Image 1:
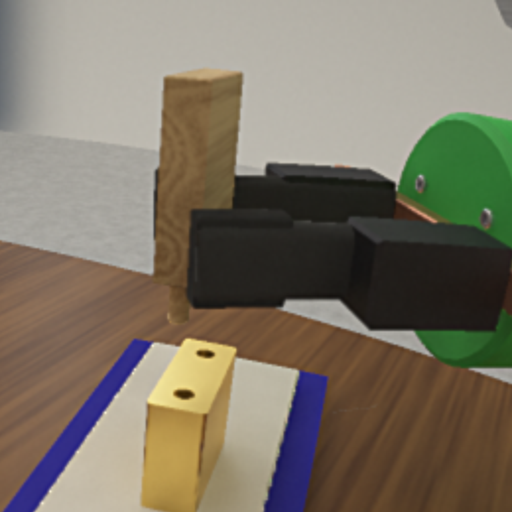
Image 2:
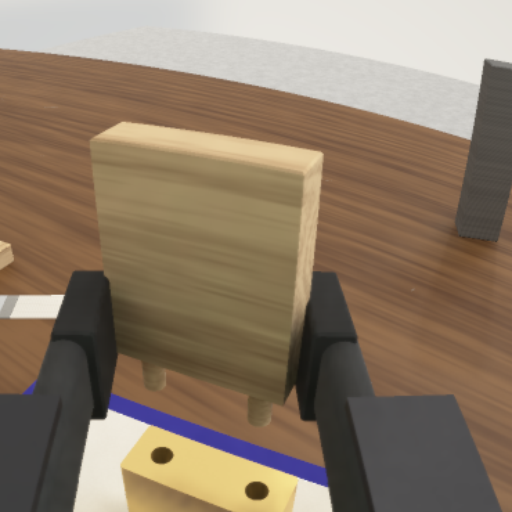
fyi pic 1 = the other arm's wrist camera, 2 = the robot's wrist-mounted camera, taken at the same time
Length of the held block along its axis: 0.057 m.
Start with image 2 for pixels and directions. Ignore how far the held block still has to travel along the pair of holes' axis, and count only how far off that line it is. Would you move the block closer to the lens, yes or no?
Yes
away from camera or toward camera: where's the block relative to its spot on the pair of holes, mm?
away from camera, 3.2 mm
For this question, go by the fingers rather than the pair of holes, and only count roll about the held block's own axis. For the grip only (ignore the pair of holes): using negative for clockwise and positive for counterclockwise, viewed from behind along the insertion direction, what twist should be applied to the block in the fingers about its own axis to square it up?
26°
